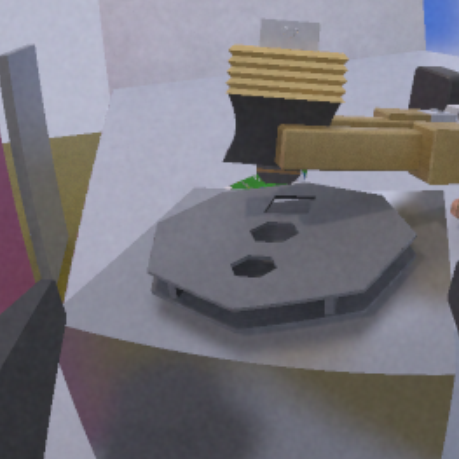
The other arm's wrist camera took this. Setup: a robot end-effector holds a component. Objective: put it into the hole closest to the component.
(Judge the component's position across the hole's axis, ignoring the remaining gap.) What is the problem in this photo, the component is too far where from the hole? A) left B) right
A
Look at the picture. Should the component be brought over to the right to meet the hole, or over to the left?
right
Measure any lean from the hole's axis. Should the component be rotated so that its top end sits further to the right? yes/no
no
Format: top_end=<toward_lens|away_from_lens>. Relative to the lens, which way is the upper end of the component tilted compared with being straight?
top_end=away_from_lens
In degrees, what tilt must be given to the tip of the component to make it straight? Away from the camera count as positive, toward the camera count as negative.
+5°
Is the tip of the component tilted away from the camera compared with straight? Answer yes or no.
no
